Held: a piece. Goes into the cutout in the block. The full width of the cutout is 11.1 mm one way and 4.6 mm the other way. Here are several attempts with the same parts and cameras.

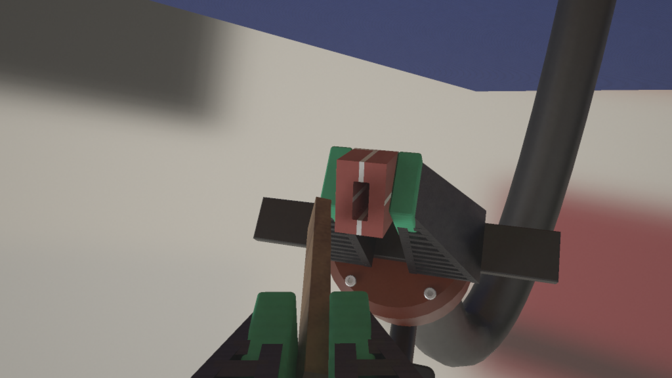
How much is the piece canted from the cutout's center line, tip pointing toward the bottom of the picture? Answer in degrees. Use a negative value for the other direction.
-13
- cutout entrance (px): [360, 201]

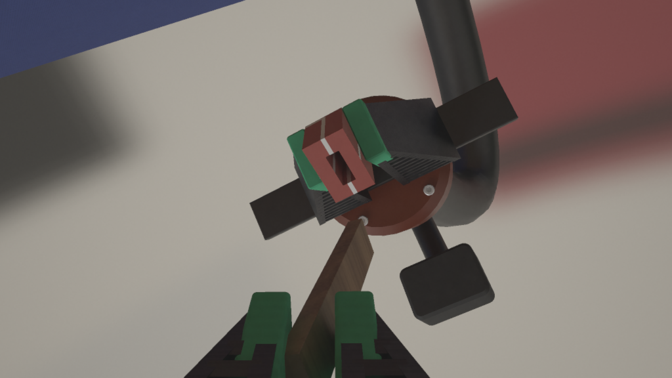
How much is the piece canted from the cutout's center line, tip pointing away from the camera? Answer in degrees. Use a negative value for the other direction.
10
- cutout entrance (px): [340, 168]

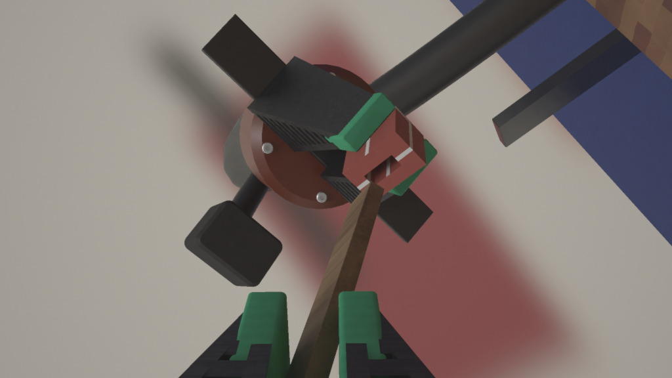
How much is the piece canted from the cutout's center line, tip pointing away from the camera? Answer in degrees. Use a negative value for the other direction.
-5
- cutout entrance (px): [382, 170]
